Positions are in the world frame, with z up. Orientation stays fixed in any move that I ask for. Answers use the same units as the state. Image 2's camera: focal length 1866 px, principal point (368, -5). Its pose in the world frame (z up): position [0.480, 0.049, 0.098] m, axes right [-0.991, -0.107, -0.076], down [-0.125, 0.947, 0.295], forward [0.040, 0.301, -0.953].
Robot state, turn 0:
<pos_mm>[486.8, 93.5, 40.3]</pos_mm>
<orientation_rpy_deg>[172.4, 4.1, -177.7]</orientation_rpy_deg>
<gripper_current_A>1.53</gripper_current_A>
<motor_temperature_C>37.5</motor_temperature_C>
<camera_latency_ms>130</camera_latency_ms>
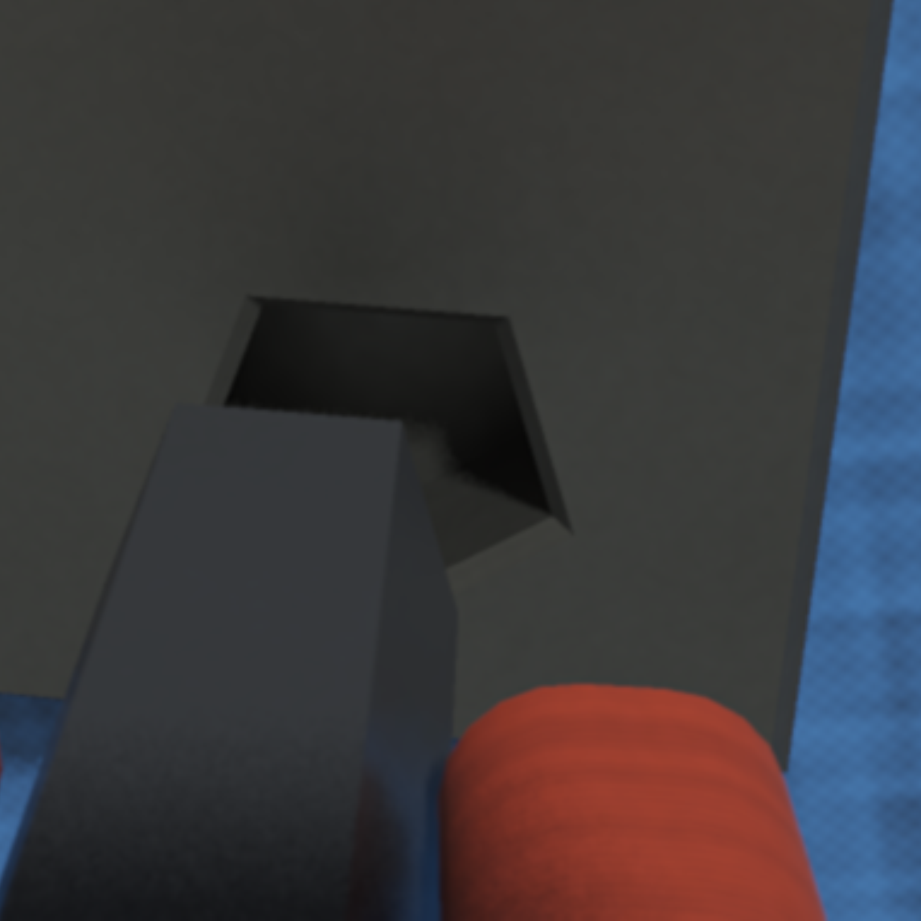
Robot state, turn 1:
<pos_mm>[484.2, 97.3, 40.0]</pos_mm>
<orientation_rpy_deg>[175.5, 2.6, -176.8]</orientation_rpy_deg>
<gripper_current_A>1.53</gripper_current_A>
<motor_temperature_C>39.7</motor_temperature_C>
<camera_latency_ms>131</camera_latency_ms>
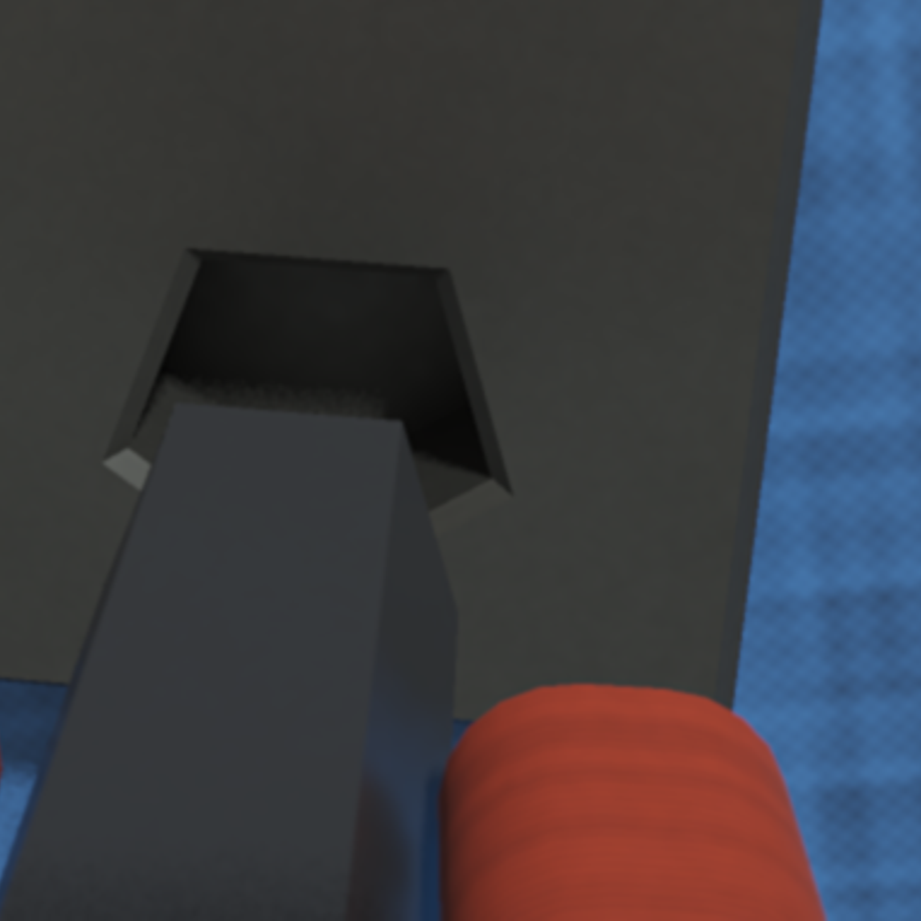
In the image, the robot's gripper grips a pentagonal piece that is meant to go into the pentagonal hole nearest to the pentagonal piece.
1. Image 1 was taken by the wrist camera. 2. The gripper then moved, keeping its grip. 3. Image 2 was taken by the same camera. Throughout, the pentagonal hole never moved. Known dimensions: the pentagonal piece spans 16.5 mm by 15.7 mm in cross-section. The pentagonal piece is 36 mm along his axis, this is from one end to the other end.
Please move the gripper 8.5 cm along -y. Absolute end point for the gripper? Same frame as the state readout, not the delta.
[484.2, 12.3, 40.0]

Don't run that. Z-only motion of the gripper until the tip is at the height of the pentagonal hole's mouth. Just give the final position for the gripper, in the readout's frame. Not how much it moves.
[484.2, 97.3, 29.5]

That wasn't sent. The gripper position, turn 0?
[486.8, 93.5, 40.3]

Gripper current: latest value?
1.53 A
